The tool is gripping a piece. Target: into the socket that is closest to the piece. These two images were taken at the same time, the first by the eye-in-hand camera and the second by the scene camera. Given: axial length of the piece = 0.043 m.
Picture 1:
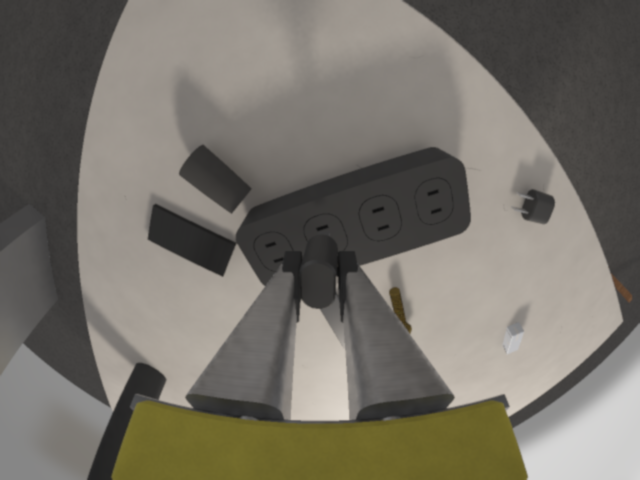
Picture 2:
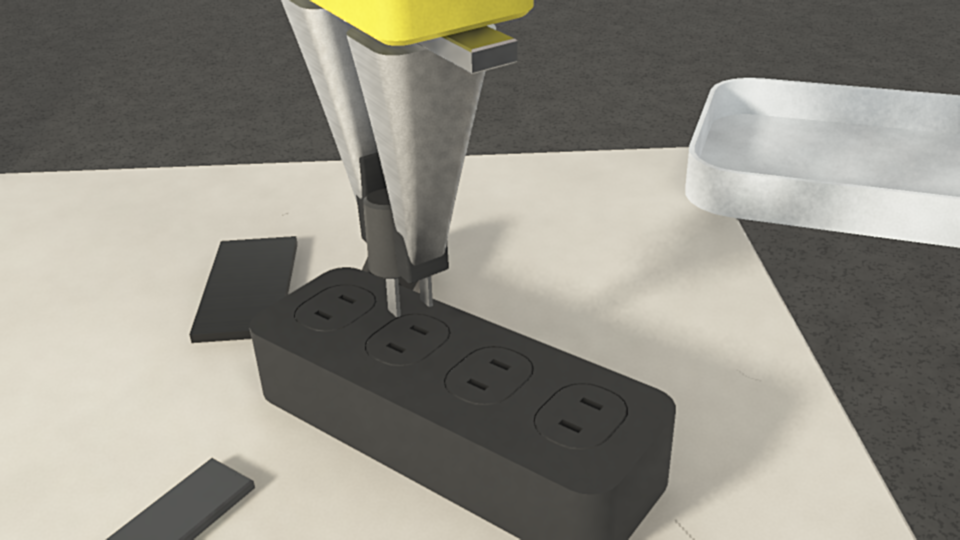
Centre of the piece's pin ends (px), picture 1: (324, 242)
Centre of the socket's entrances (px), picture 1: (325, 236)
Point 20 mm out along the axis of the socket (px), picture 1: (325, 254)
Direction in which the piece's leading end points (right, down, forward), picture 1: [0.08, -0.46, 0.89]
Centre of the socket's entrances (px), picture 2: (407, 338)
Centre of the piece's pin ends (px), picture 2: (410, 308)
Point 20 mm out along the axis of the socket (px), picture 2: (403, 291)
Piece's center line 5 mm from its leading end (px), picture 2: (409, 296)
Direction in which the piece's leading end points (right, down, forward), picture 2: [0.02, 0.89, 0.46]
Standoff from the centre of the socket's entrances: 11.3 mm
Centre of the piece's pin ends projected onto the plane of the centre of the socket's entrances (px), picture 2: (413, 334)
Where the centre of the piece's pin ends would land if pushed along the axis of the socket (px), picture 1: (324, 232)
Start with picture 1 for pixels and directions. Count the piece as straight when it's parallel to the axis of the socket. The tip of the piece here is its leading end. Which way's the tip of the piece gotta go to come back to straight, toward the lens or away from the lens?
Toward
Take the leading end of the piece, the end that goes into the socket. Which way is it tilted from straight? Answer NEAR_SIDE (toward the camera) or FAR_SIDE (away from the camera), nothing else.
FAR_SIDE
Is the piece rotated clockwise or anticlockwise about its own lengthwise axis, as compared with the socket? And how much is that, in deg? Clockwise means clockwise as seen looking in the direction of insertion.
21° clockwise
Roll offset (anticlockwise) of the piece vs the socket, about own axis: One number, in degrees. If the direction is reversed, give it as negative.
-21
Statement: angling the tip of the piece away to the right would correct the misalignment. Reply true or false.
false
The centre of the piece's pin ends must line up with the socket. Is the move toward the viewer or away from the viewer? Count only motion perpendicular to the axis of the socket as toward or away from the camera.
Away
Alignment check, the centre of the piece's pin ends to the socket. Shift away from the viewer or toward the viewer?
Away
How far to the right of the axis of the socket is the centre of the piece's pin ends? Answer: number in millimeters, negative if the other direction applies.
-0.9
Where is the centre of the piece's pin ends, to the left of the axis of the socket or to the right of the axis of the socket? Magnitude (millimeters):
0.9 mm left
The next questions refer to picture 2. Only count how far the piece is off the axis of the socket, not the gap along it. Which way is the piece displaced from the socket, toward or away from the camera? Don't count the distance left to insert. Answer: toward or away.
away
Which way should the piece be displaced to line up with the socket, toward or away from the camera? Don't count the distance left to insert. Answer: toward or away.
toward
